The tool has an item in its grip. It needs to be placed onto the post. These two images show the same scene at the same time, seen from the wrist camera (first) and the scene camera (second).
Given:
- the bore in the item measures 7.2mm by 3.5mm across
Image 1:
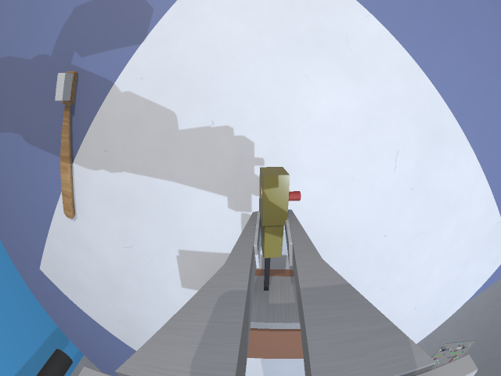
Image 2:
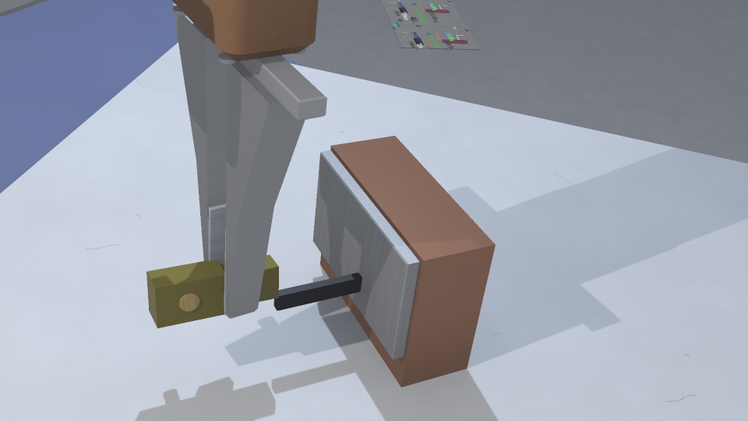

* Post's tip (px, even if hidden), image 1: (268, 241)
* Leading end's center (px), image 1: (270, 251)
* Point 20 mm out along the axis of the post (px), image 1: (269, 209)
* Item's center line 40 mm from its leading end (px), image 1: (273, 178)
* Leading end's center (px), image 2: (274, 276)
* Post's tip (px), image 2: (275, 301)
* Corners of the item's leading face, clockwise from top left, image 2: (269, 253), (279, 266), (278, 298), (269, 285)
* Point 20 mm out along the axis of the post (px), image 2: (222, 313)
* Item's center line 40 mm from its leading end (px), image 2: (162, 297)
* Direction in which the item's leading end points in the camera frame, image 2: [0.89, -0.15, 0.42]
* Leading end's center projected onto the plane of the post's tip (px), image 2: (275, 275)
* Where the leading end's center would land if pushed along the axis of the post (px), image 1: (270, 251)
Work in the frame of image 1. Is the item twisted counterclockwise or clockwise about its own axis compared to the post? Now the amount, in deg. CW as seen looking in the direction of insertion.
Counterclockwise, 8°
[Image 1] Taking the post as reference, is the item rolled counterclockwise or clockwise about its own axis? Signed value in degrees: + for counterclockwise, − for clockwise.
8
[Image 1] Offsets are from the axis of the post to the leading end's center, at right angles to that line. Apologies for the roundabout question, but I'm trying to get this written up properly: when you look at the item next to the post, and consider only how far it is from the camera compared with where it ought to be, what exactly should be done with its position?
Move it farther from the camera
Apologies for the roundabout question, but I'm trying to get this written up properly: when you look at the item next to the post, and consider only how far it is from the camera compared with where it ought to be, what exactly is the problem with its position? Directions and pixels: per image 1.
It's too close to the camera
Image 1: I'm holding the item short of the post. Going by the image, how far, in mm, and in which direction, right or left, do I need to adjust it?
1.6 mm, left
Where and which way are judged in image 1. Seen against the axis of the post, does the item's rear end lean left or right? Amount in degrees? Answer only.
0°
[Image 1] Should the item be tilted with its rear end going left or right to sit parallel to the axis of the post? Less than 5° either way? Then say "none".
none
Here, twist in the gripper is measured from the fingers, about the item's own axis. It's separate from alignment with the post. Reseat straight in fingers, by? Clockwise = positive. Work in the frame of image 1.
+8°
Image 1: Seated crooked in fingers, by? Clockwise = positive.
-8°
